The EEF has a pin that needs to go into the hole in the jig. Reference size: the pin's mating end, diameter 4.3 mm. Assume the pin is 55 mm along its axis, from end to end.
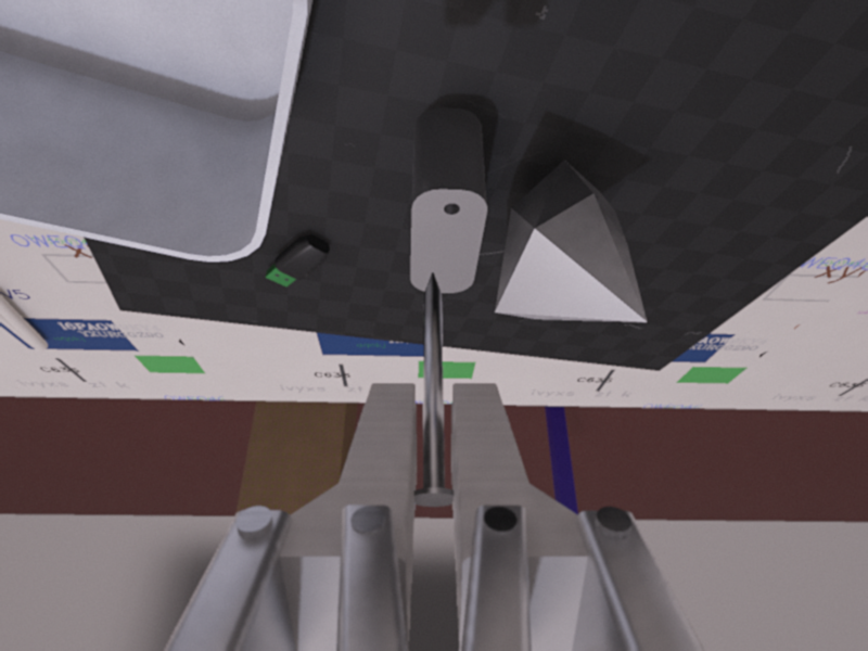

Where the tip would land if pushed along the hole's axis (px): [432, 148]
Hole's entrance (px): [451, 209]
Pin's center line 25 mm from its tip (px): [433, 361]
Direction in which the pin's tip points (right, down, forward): [-0.01, -0.84, 0.55]

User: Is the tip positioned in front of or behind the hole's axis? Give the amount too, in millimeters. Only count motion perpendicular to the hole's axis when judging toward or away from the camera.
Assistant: In front, 25.4 mm

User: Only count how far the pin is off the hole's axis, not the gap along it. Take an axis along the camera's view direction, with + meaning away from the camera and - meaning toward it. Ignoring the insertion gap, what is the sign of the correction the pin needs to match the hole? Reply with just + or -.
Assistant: +
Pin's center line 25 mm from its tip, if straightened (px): [432, 363]
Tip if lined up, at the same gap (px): [454, 325]

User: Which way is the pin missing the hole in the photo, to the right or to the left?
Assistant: It's missing it to the left.

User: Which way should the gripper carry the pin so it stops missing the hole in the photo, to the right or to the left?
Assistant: It should carry it to the right.
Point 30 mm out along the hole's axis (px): [453, 283]

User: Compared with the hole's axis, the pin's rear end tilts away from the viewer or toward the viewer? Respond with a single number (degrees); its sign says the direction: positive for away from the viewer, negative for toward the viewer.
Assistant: -2

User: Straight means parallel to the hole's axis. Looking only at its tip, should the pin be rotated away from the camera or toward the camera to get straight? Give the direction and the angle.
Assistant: Toward the camera, 2°
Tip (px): [432, 273]
